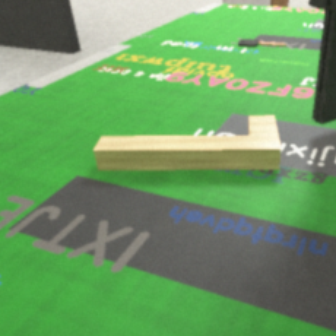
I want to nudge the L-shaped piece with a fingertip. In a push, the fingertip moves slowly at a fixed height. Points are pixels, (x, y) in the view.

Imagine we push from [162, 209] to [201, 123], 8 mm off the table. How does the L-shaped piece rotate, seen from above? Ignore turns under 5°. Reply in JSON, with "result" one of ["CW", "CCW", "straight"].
{"result": "CW"}
